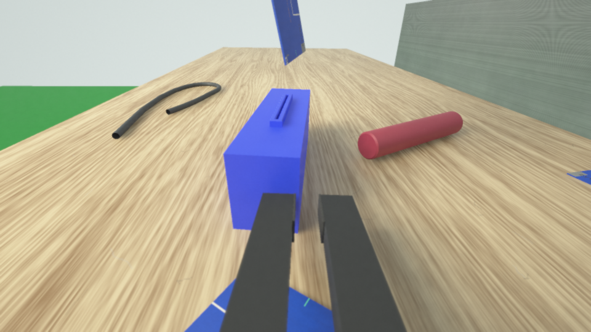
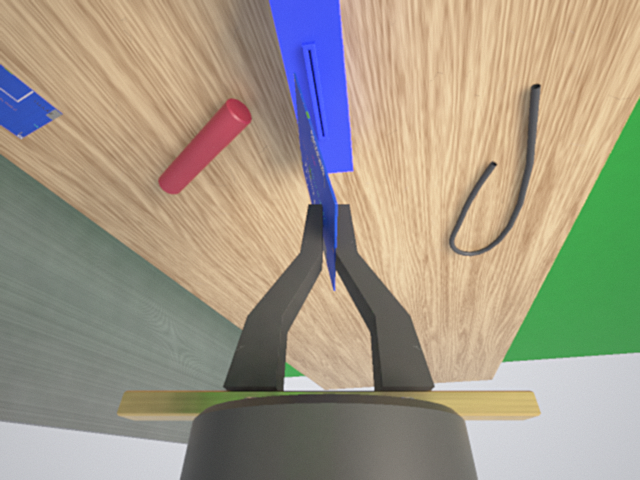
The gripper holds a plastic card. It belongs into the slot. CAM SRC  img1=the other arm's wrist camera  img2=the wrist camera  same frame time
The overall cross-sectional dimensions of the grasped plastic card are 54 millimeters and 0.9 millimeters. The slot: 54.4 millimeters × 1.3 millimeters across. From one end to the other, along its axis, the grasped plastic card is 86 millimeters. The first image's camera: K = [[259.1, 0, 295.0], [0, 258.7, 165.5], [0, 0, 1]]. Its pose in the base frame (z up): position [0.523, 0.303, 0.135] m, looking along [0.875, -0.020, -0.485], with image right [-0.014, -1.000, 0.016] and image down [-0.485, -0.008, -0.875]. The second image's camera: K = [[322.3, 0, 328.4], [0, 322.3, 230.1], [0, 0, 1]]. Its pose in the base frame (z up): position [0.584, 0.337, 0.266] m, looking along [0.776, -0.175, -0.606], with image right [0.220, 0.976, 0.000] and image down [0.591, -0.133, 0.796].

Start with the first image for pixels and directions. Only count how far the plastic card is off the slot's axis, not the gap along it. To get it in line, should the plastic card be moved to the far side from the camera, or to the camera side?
To the far side from the camera, 4.4 mm.
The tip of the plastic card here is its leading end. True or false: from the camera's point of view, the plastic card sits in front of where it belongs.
True
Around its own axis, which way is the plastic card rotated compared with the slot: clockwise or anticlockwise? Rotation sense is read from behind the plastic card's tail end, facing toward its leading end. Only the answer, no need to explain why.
clockwise
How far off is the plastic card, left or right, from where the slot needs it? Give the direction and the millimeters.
8.2 mm right
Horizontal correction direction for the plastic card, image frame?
left
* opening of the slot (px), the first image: (282, 104)
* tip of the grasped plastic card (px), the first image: (296, 57)
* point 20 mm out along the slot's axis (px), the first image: (282, 71)
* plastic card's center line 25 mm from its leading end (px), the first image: (287, 6)
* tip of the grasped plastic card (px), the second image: (298, 124)
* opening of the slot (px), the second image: (317, 98)
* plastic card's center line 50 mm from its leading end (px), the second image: (316, 188)
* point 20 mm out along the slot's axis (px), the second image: (316, 118)
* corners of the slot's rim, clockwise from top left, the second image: (308, 52), (310, 52), (324, 136), (322, 136)
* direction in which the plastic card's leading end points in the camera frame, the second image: [-0.21, -0.76, 0.62]
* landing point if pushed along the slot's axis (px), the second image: (301, 95)
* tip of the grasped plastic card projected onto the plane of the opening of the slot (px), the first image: (296, 107)
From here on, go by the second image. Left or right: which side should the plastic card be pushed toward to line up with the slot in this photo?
right
